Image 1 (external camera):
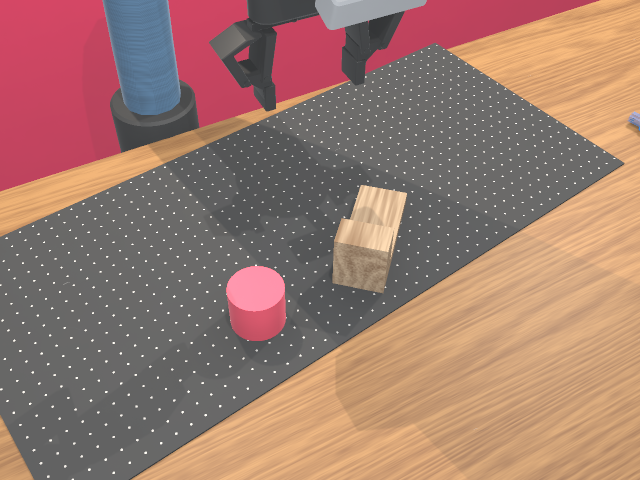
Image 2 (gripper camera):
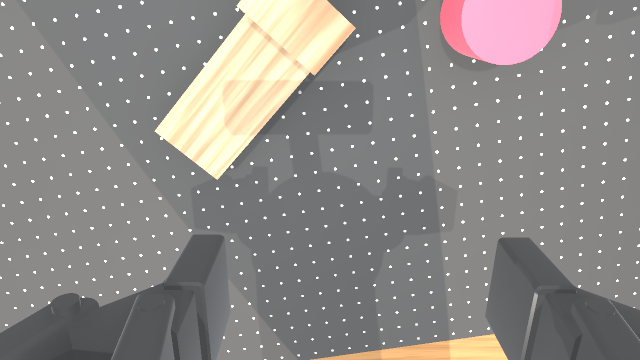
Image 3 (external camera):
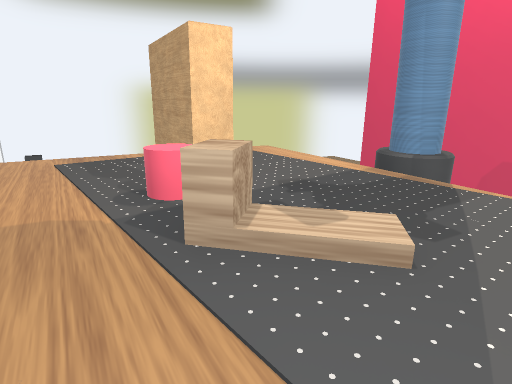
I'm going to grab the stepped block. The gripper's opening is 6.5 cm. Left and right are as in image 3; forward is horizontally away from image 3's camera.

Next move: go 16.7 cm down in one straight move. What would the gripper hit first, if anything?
The stepped block
